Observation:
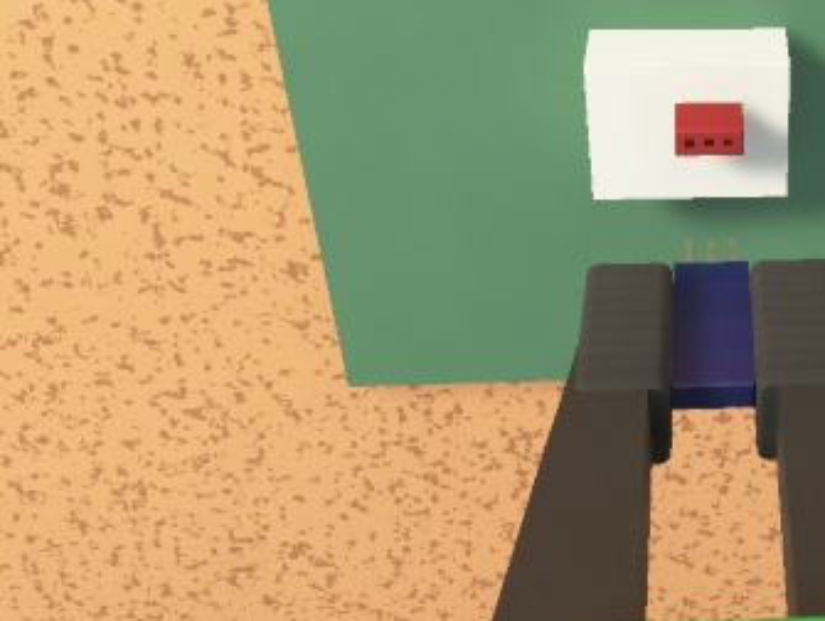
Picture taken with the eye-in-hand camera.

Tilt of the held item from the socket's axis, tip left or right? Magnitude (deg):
0 degrees
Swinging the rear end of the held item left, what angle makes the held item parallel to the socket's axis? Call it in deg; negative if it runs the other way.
0
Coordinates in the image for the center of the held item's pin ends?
(710, 240)
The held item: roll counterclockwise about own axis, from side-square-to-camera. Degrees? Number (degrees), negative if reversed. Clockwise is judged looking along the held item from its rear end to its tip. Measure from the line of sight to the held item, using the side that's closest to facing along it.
0
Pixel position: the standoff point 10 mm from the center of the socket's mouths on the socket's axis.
(709, 184)
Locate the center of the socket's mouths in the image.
(709, 143)
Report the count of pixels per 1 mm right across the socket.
7.4
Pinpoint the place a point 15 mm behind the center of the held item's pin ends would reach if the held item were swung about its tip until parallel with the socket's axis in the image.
(711, 319)
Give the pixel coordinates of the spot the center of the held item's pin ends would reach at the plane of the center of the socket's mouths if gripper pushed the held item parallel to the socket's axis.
(709, 144)
